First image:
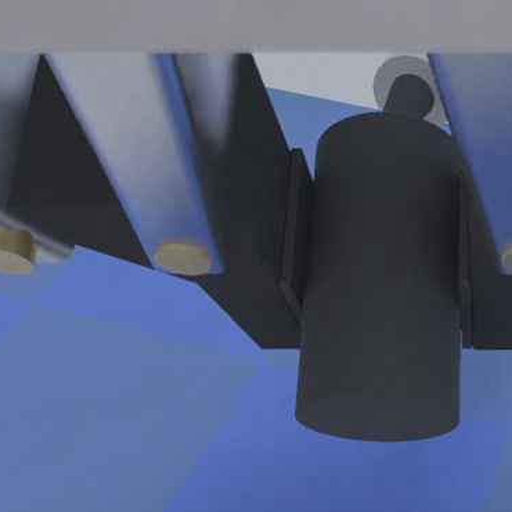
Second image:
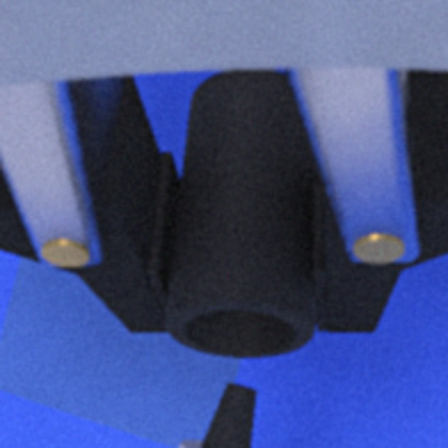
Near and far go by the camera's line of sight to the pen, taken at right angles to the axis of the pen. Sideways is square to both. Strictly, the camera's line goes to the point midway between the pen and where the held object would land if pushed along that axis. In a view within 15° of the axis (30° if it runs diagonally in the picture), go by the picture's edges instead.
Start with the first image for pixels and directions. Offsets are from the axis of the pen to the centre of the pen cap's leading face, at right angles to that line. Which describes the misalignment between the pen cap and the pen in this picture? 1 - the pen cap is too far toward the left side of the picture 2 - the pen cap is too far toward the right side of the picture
2
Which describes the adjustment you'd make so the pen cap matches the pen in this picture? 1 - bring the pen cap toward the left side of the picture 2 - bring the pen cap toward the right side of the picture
1
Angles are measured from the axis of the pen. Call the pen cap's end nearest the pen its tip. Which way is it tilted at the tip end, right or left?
left
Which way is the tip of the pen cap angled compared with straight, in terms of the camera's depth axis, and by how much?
Toward the camera, 12.5°
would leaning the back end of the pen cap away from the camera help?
no
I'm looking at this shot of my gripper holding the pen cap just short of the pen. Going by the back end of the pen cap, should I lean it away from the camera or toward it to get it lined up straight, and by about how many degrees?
Toward the camera, 12.5°
